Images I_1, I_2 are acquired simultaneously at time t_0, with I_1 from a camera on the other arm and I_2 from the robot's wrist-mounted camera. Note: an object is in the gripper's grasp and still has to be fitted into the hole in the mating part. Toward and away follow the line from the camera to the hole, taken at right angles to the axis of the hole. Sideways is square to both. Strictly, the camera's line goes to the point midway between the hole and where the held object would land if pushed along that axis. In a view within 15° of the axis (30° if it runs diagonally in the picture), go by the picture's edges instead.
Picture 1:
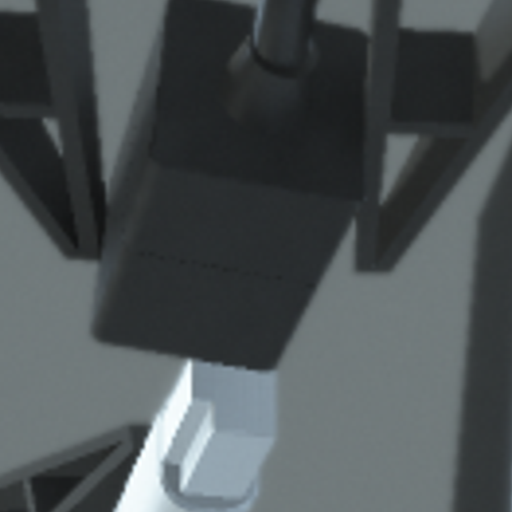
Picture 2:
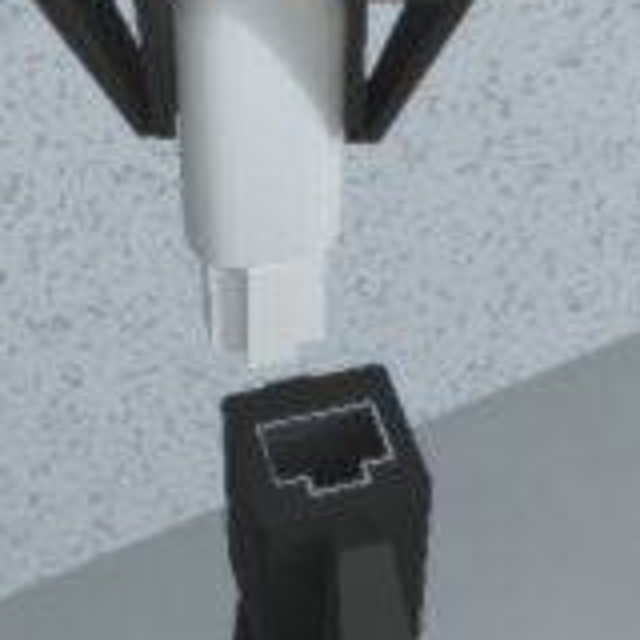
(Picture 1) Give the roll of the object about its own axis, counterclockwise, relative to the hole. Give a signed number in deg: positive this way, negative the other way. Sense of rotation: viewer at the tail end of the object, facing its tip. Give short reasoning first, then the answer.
Across its tip, its midline runs from x=202, y=377 to x=286, y=387
Matched to the hole, that would run from x=202, y=375 to x=286, y=390
So it's rolled about 4° clockwise
Answer: -4
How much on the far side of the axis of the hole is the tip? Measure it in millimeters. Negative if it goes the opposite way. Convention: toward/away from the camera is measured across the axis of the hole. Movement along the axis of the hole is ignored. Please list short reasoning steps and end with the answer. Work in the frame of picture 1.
Picture 1: tip at x=244, y=382, hole at x=191, y=274
Picture 2: tip at x=262, y=325, hole at x=324, y=442
Let g be the gap along the axis, d the offset away from picture 1's camera, and s the offset to the right in picture 1
s ≈ 9.3 mm
In picture 1 it looks 8.0 mm out along the axis: 0.56 g - 0.82 d + 0.04 s = 8.0
In picture 2 it looks 12.0 mm out along the axis: 0.61 g + 0.44 d + 0.66 s = 12.0
Solving: g = 10.9 mm, d = -1.8 mm
Answer: -1.8
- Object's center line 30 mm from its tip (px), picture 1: x=181, y=505
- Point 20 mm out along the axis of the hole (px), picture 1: x=150, y=373
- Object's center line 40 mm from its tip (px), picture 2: x=259, y=33
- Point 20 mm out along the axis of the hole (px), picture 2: x=326, y=318
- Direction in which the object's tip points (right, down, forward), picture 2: [0.00, 0.70, 0.71]
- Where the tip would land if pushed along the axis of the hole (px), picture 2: x=264, y=392
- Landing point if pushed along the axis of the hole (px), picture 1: x=272, y=328
